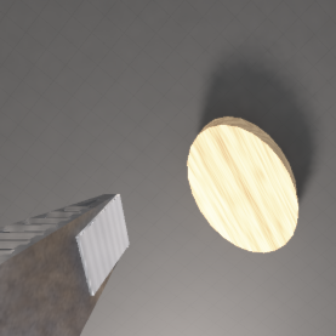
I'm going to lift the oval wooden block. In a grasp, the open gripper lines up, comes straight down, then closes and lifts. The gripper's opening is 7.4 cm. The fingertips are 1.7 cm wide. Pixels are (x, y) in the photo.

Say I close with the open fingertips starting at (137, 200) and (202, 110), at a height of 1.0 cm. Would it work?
No
